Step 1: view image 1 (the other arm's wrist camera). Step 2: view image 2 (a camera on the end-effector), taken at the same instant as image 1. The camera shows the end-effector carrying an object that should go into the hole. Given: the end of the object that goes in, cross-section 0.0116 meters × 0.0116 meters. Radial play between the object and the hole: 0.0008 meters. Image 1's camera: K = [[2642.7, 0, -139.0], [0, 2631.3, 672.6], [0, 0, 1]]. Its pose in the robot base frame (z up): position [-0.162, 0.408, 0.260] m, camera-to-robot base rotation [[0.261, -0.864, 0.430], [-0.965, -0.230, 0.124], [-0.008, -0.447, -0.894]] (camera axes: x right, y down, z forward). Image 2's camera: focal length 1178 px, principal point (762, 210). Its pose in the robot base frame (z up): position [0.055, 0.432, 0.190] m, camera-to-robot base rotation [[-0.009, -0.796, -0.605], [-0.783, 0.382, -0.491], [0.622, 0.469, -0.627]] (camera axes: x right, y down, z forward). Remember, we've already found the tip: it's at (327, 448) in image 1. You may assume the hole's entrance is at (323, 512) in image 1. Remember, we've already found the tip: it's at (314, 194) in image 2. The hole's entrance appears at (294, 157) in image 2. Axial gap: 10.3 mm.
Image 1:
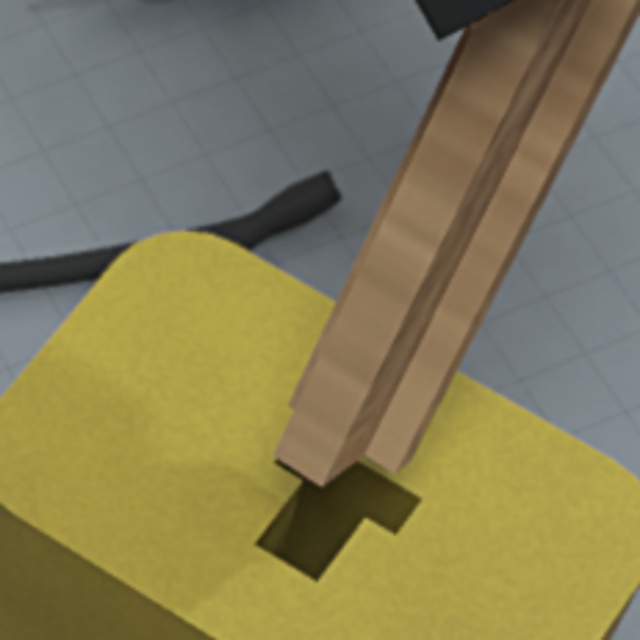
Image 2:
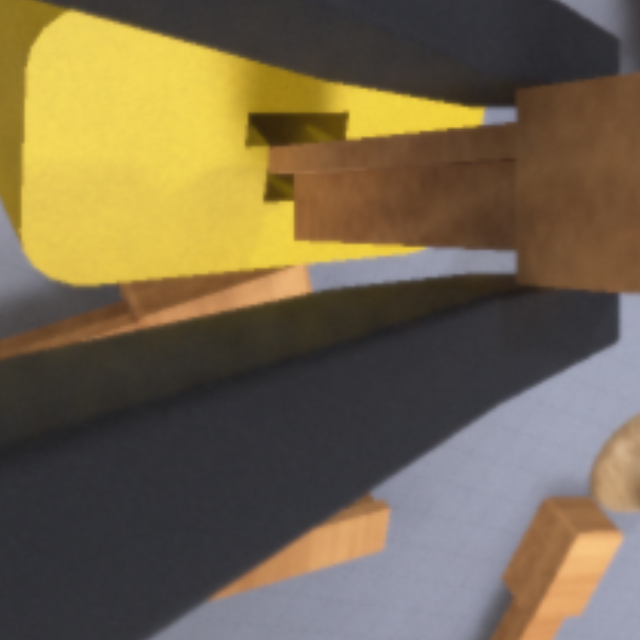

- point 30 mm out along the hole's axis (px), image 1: (378, 329)
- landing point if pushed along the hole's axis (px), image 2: (284, 159)
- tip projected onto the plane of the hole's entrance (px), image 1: (310, 507)
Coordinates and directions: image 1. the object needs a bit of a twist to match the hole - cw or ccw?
ccw
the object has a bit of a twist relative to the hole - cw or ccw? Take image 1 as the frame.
cw
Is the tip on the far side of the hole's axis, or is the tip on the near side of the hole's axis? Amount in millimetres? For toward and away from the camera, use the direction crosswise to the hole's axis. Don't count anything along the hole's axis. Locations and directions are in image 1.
0 mm
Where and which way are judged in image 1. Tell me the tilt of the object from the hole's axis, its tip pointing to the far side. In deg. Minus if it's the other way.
-27
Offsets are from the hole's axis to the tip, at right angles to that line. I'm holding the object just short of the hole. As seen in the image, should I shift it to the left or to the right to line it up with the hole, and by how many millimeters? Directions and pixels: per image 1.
To the right, 1 mm
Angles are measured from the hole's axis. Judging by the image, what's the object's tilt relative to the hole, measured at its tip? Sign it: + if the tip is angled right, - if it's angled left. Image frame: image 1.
-8°
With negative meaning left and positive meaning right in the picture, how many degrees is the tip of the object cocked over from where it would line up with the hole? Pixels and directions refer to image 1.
-8°
